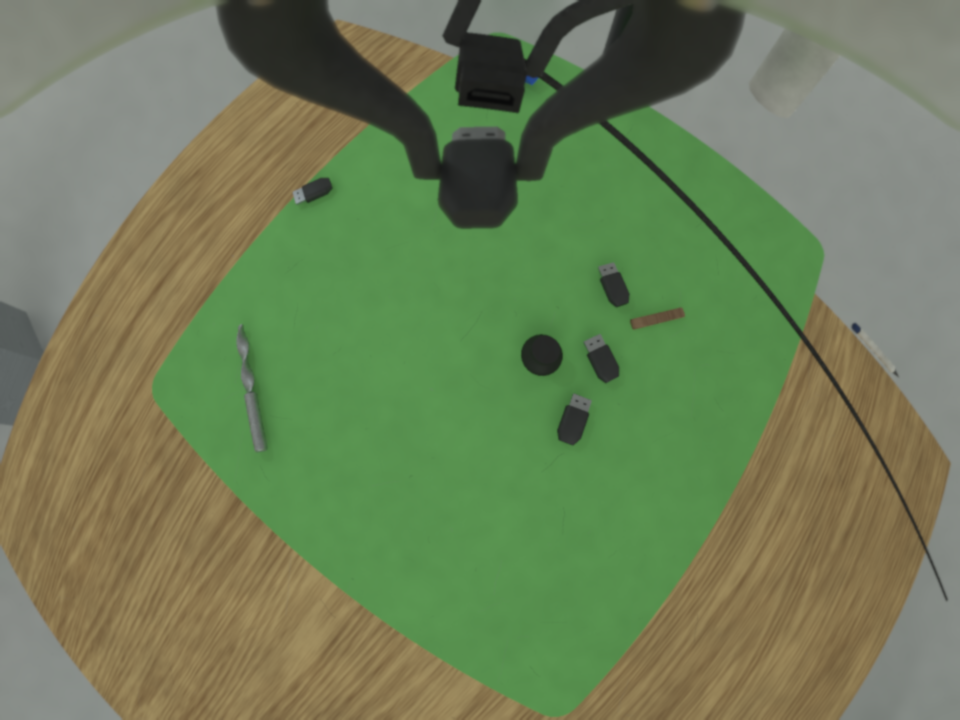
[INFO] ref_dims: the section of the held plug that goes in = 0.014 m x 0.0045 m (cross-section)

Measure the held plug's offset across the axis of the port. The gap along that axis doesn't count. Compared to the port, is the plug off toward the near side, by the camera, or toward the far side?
Toward the far side, 1.3 mm.
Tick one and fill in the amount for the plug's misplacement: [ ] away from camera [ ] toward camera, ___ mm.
Away from camera, 1.3 mm
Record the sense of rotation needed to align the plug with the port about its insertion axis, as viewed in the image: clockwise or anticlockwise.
clockwise
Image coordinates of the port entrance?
[491, 96]
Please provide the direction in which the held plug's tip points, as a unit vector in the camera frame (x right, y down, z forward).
[0.01, -0.90, 0.43]
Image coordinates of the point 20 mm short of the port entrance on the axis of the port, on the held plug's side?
[492, 131]
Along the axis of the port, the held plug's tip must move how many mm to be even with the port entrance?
18.5 mm
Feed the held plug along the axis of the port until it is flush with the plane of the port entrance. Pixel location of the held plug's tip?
[479, 100]
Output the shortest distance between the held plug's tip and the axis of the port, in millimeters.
3.7 mm
